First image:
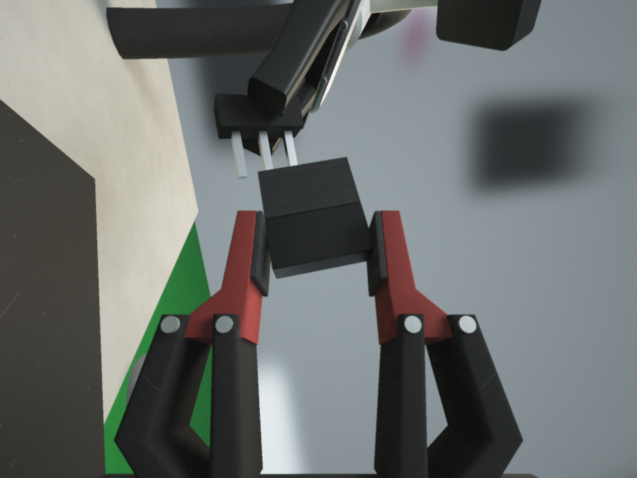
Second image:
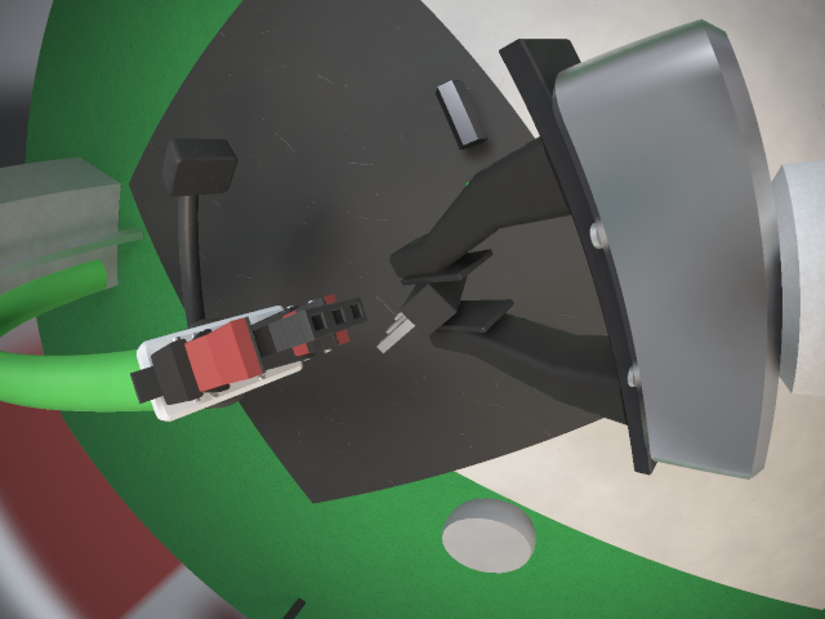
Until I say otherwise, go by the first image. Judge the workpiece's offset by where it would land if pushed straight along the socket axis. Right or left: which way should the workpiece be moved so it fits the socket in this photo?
right

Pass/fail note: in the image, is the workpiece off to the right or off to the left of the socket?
Off to the left

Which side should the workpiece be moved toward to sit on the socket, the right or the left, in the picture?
right

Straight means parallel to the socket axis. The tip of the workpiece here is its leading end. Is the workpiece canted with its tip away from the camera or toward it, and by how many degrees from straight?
Tip away from the camera, 22°

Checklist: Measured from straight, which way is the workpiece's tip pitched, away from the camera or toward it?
The tip is pitched 22° away from the camera.

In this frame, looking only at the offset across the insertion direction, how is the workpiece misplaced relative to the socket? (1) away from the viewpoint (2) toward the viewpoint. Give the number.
1
